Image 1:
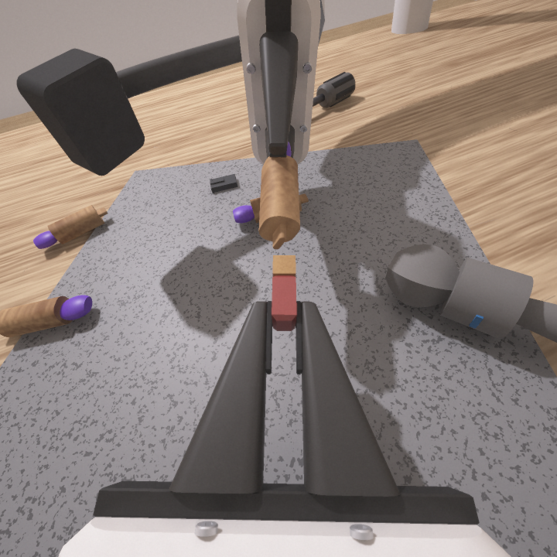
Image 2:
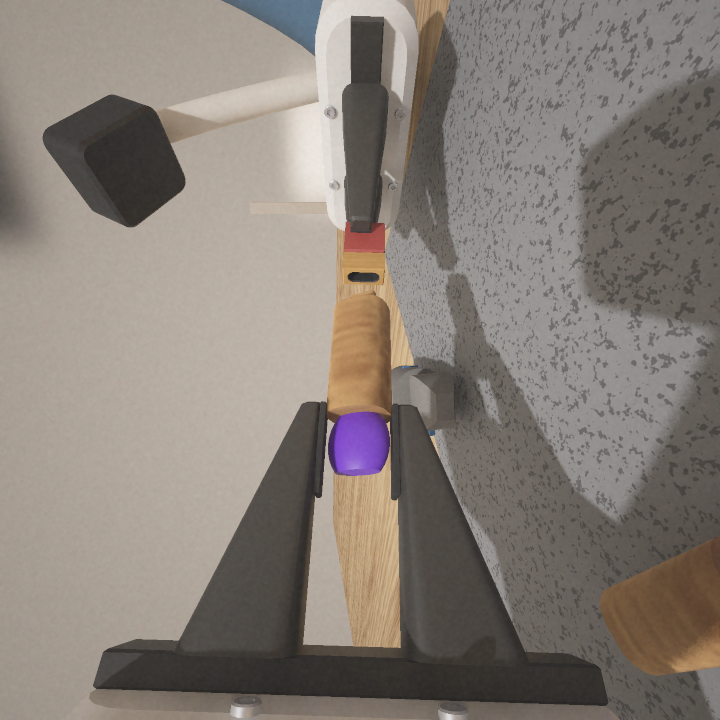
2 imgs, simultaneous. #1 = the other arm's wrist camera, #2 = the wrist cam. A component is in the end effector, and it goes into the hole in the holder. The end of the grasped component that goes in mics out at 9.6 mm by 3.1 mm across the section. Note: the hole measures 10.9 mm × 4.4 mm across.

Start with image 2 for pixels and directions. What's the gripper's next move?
Twist the component 25° clockwise, as seen from its rear end. Shift the component 2 mm away from the viewer. Then guide it straight in.

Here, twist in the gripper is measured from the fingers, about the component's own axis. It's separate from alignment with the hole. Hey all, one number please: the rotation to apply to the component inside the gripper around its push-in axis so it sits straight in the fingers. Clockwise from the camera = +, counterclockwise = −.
25°

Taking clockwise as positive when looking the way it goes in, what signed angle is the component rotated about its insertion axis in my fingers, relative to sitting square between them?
-25°
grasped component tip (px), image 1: [279, 243]
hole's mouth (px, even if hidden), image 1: [284, 264]
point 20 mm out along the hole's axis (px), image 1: [284, 225]
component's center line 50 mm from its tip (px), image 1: [279, 161]
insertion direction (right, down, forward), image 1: [-0.01, 0.89, -0.47]
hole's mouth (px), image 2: [363, 277]
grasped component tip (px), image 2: [362, 295]
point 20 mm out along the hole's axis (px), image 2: [362, 322]
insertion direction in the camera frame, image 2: [0.03, -0.87, 0.50]
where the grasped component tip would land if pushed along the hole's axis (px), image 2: [363, 273]
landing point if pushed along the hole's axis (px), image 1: [279, 264]

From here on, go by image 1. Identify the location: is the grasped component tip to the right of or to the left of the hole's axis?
left

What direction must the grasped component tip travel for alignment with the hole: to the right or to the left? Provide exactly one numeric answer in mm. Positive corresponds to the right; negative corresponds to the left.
2
